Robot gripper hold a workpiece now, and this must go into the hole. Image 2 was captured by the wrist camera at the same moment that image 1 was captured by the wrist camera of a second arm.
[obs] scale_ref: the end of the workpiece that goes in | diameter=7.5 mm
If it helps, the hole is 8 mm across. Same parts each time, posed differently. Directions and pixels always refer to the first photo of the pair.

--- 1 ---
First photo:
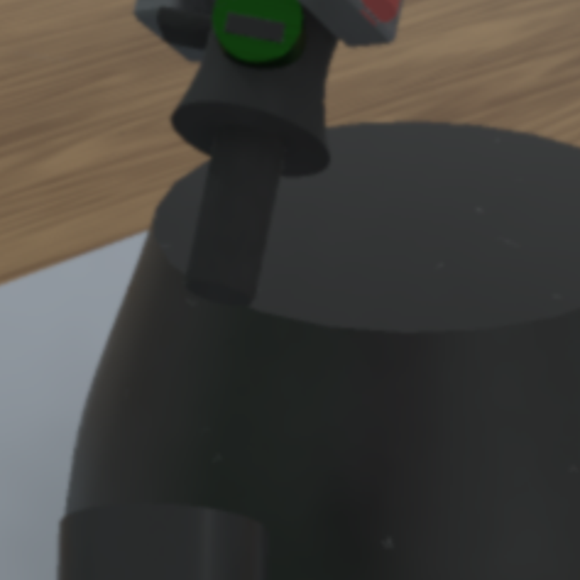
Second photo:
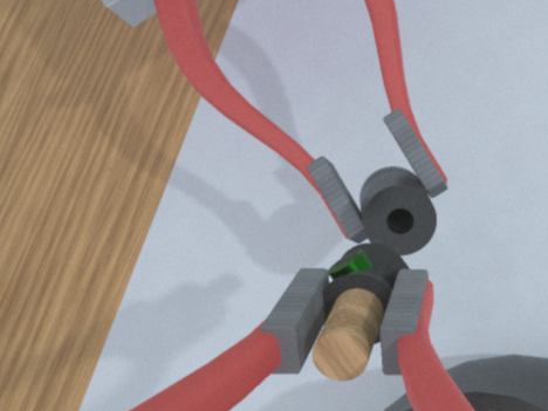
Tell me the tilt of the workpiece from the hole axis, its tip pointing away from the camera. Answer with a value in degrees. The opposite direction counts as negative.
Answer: 7.8

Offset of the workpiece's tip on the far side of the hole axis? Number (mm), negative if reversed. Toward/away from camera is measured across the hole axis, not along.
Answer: -4

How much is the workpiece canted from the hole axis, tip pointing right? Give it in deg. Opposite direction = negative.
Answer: -10.1

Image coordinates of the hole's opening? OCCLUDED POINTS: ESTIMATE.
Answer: (164, 530)

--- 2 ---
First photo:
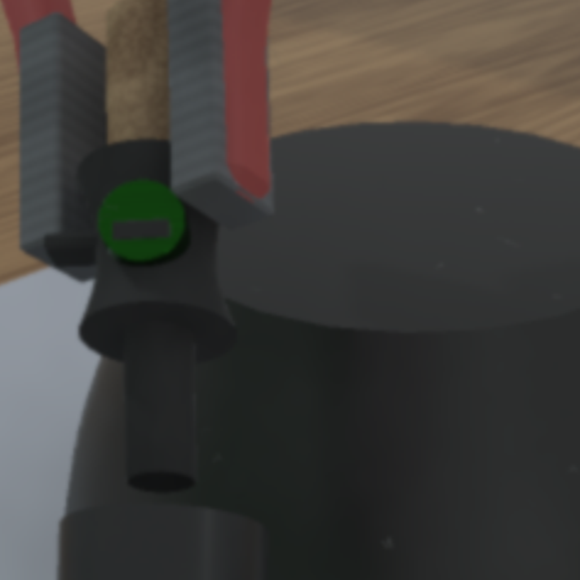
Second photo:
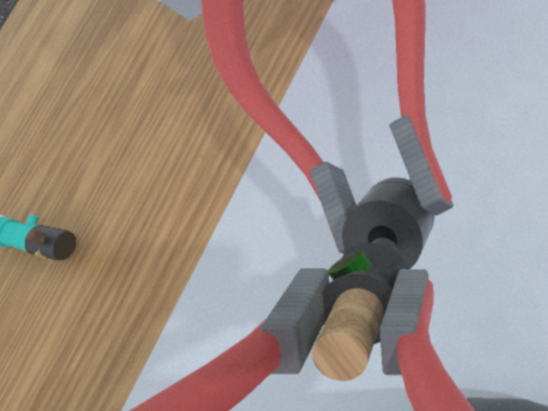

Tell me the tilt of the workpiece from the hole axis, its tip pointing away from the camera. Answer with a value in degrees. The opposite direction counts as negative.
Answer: -2.3

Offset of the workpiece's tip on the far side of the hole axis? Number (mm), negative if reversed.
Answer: 2

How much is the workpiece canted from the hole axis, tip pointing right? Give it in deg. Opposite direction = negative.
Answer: 2.6

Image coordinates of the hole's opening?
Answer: (164, 530)

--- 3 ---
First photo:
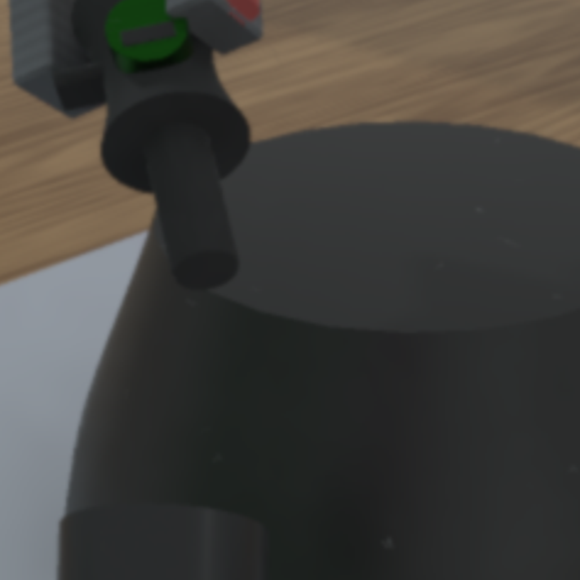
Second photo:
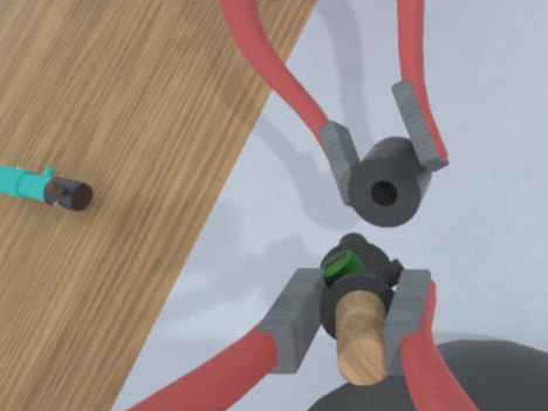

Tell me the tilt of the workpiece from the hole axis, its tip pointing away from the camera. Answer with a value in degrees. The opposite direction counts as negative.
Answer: -10.9

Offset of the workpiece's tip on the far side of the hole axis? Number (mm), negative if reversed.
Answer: 2

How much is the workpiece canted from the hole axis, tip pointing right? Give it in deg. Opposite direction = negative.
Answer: 12.6

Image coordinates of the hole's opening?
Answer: (164, 530)

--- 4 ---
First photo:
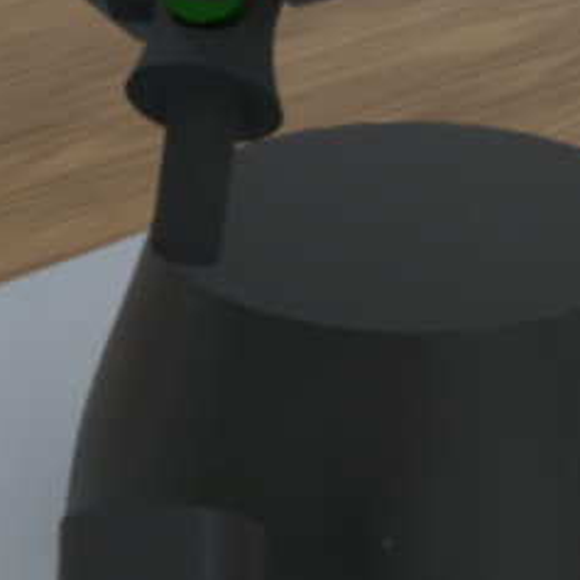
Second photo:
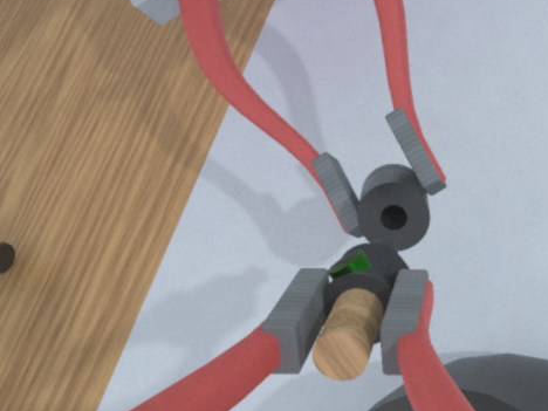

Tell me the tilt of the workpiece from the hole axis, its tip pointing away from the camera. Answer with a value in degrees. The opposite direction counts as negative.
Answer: 4.4

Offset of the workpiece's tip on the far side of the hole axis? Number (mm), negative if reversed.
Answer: -2

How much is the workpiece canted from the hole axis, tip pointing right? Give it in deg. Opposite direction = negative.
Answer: -5.7

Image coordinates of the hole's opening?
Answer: (164, 530)

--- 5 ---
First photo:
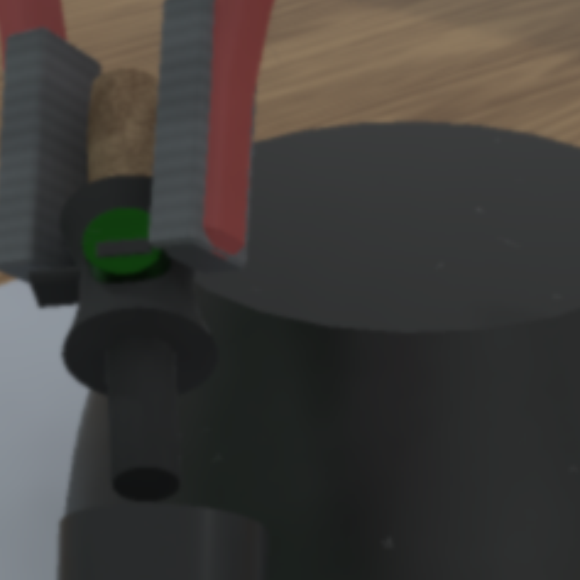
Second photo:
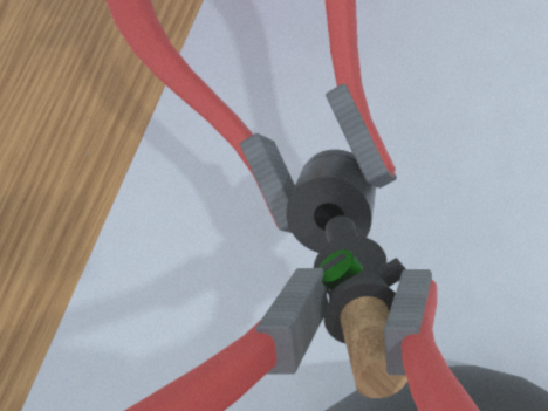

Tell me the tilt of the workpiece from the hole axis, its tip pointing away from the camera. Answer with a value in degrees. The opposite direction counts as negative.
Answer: -15.7

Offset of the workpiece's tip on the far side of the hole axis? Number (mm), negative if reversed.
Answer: 3

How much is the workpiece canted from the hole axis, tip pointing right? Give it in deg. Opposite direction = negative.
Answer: 3.7

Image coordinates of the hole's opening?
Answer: (164, 530)

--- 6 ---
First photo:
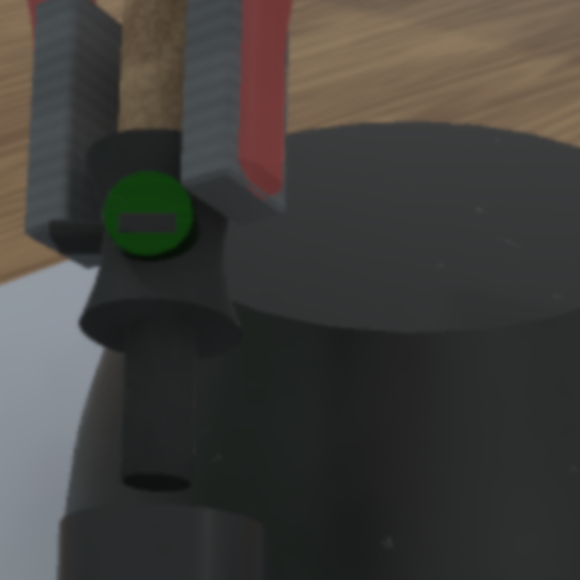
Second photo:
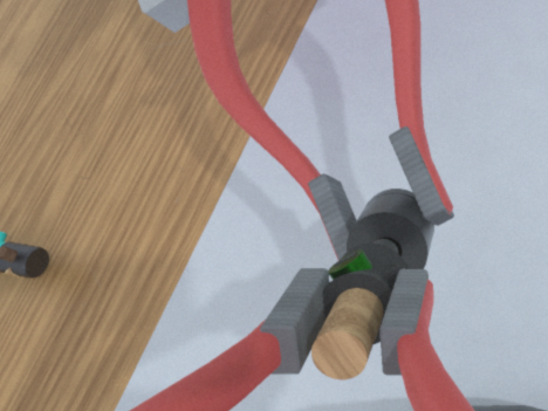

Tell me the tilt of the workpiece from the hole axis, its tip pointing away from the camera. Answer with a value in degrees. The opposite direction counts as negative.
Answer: 0.1

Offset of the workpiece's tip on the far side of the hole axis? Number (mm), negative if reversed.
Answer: -1

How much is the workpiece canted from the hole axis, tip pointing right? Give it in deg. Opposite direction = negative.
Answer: -0.2

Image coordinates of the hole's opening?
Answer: (164, 530)
